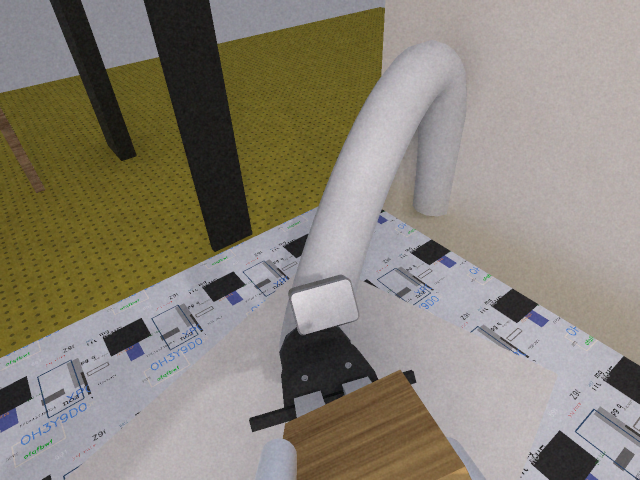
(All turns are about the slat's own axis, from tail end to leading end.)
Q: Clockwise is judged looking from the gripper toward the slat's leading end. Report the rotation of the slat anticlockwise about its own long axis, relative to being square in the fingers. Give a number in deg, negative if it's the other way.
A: 25
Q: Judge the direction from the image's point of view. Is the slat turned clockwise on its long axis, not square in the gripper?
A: no
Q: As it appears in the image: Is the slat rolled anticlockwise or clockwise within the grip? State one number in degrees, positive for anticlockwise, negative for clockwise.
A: 25
